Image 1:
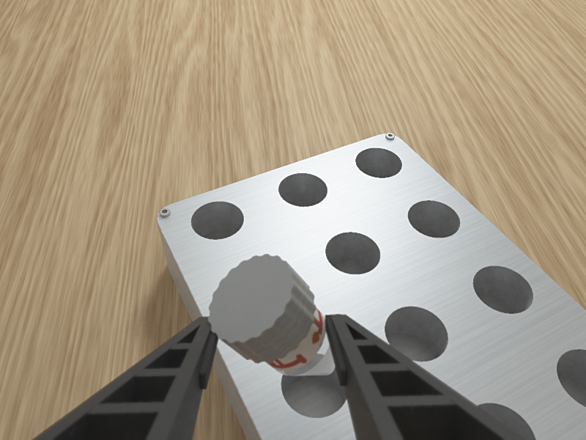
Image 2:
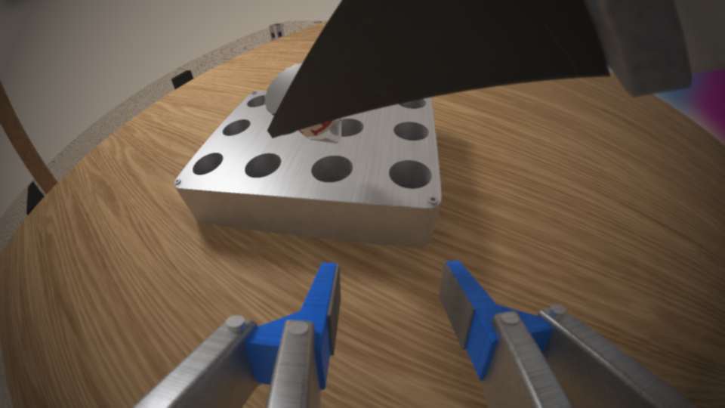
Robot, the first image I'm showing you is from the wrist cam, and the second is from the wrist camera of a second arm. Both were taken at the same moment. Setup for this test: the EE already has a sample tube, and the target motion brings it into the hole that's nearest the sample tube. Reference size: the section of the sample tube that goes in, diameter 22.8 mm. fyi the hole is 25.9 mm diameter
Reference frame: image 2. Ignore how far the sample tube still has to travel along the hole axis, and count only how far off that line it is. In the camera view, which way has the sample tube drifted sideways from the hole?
To the right
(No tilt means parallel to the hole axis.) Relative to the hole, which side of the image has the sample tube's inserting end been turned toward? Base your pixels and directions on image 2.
Right
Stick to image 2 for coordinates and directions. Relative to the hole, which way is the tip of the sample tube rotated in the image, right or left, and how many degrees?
Right, 21 degrees
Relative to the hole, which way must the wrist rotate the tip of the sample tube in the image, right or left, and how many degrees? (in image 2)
Left, 21 degrees
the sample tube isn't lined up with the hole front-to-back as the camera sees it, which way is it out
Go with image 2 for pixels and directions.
forward, toward the camera
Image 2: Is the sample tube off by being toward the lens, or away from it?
Toward the lens, 0.9 mm.
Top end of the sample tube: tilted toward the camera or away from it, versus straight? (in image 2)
Toward
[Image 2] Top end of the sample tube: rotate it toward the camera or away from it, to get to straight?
Away
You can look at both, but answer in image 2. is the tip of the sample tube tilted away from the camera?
yes
